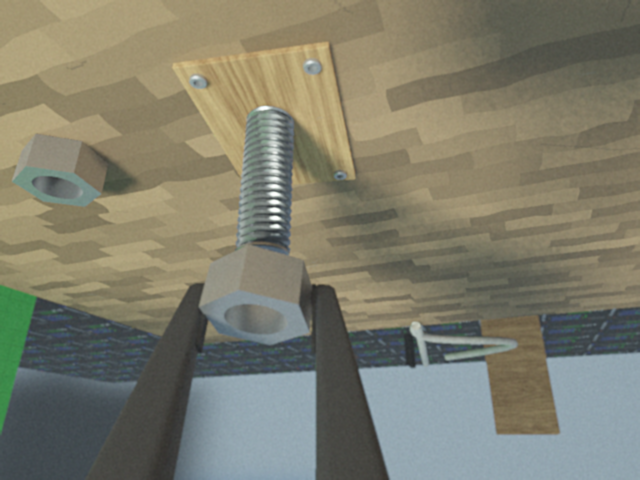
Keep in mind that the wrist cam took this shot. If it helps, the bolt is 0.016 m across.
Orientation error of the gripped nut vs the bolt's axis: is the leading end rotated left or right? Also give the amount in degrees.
right, 6 deg

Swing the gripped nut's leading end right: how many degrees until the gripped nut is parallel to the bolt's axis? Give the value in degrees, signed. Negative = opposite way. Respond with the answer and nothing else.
-6

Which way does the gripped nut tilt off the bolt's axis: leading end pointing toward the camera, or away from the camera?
away

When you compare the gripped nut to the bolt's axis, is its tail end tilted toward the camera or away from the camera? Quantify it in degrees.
toward, 13 deg

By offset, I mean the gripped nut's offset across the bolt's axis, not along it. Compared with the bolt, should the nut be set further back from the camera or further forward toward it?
Further back
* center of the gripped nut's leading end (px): (263, 276)
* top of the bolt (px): (262, 256)
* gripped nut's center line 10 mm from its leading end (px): (257, 307)
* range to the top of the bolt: 13.5 cm
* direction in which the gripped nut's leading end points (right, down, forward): [0.07, -0.79, 0.61]
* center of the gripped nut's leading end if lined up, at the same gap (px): (261, 278)
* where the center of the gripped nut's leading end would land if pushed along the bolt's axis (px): (264, 253)
